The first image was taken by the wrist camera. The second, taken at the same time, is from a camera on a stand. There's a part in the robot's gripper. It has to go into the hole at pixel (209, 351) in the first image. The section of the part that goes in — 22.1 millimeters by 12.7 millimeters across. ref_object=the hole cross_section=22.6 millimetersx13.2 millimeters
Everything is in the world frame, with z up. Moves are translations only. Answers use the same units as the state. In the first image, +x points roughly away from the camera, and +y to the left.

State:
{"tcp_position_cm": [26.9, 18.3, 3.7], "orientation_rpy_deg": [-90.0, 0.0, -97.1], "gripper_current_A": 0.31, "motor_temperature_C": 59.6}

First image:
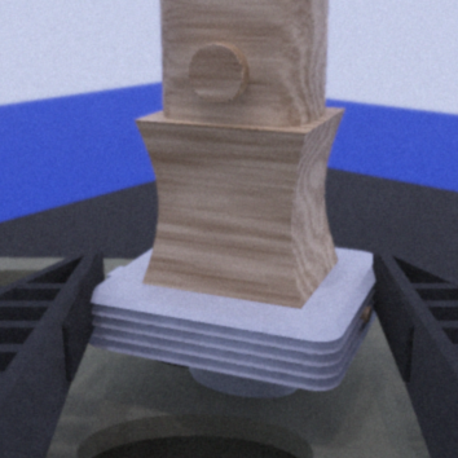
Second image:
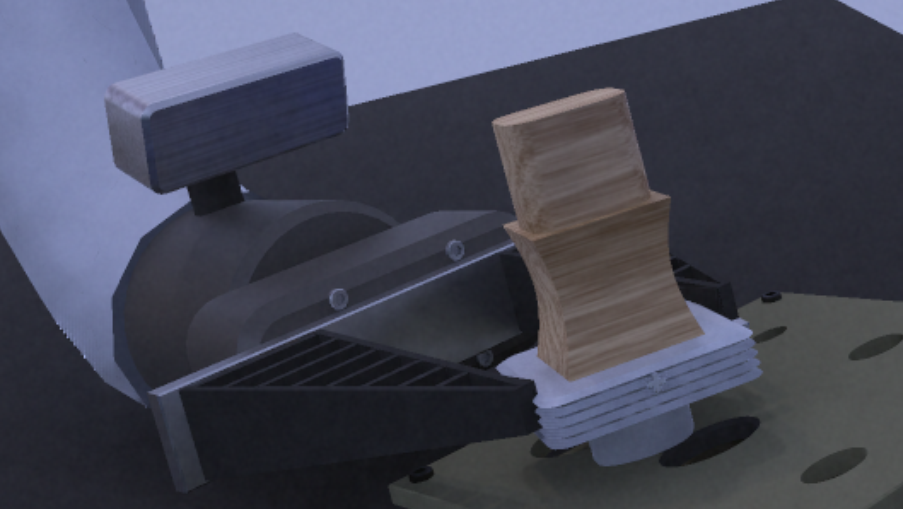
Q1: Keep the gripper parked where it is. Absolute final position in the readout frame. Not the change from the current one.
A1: [26.9, 18.3, 3.7]
